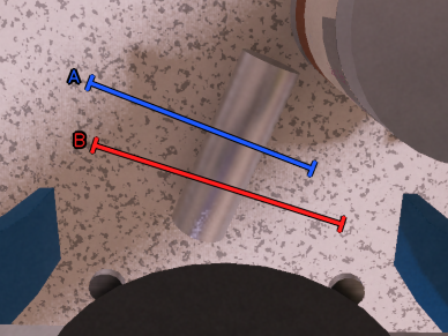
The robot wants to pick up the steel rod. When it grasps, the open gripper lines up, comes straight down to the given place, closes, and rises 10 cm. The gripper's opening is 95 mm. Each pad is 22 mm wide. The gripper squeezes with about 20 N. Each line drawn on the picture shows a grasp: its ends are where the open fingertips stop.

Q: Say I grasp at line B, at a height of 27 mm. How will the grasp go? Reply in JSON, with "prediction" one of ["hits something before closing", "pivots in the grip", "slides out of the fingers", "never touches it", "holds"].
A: {"prediction": "never touches it"}
